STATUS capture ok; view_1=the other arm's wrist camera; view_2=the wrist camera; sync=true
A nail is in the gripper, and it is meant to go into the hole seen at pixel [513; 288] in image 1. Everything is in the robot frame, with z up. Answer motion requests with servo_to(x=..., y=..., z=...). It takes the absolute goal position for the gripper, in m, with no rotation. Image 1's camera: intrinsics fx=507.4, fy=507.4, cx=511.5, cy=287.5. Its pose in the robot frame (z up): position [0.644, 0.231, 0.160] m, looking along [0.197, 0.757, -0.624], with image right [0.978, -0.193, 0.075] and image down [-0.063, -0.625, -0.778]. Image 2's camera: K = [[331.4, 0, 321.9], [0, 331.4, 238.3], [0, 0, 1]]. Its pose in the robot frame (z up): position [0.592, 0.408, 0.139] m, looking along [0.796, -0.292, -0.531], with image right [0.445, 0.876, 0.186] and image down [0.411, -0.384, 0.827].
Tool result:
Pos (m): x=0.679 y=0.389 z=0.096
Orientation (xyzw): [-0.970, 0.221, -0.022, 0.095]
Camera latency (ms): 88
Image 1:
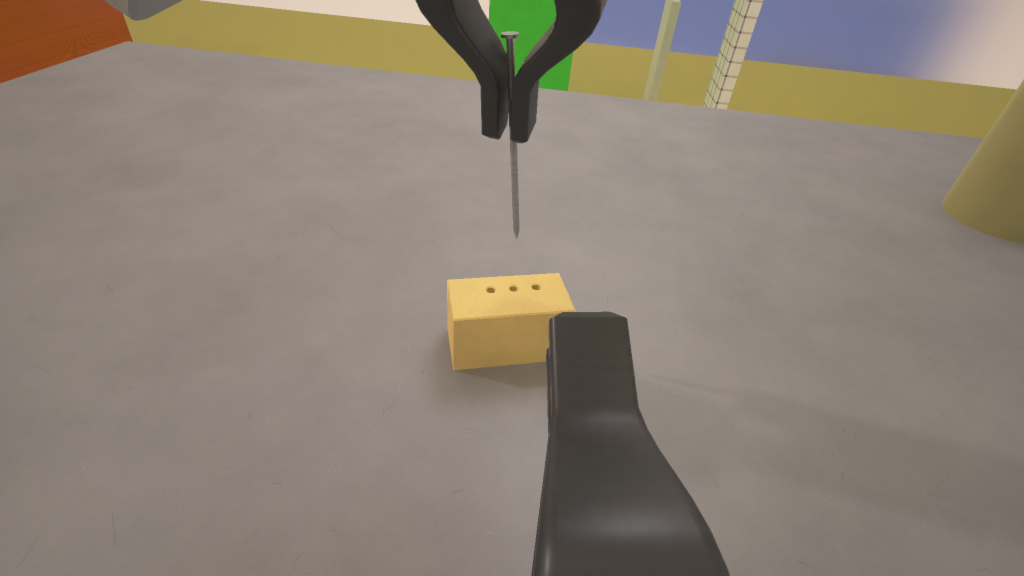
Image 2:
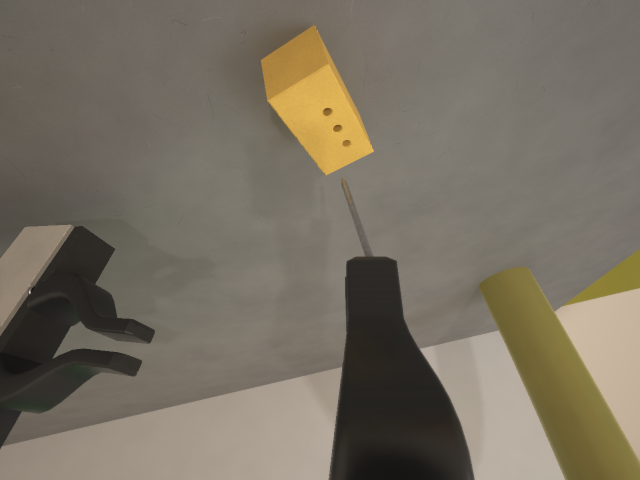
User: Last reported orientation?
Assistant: [-0.970, 0.221, -0.022, 0.095]
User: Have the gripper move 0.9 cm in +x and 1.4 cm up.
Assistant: servo_to(x=0.688, y=0.389, z=0.110)
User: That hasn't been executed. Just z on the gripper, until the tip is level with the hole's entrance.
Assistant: servo_to(x=0.679, y=0.389, z=0.069)
